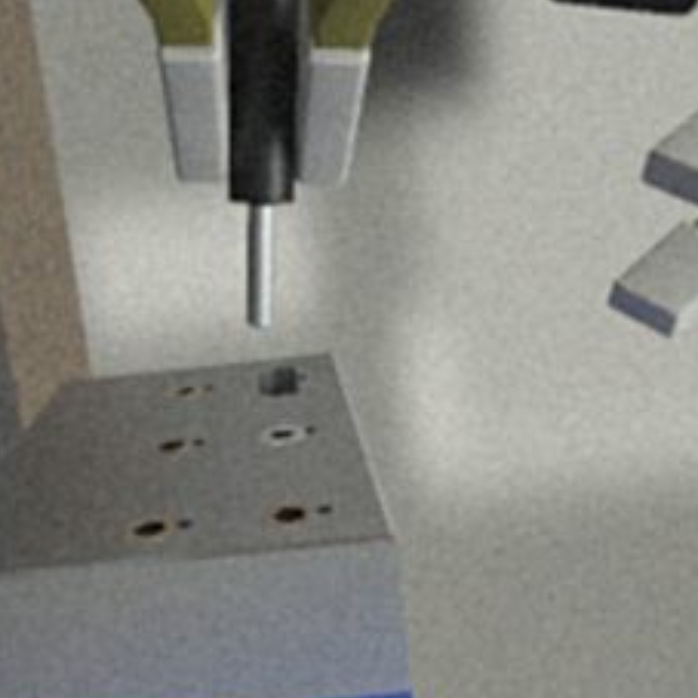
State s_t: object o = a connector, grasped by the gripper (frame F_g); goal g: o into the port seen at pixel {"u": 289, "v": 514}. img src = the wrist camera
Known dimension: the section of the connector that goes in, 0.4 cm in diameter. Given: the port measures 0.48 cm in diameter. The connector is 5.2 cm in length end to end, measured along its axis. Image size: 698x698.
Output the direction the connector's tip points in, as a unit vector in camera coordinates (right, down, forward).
[-0.01, 0.95, 0.30]
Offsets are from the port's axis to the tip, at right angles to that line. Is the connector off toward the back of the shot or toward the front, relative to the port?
Toward the back
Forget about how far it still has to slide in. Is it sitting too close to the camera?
No
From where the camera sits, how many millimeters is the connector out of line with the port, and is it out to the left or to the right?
1 mm, to the left
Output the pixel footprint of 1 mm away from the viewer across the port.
3.3
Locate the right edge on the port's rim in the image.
[305, 512]
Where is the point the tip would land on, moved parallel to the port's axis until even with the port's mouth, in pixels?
[278, 488]
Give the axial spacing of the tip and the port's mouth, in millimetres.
26 mm
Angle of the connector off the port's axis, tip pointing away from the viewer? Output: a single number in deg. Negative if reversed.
3
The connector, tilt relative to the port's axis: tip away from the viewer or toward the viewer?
Away
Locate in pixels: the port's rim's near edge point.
[290, 522]
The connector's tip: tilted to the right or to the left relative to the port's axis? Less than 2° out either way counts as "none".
Left
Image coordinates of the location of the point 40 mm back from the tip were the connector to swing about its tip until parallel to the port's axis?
[226, 34]
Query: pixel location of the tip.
[259, 325]
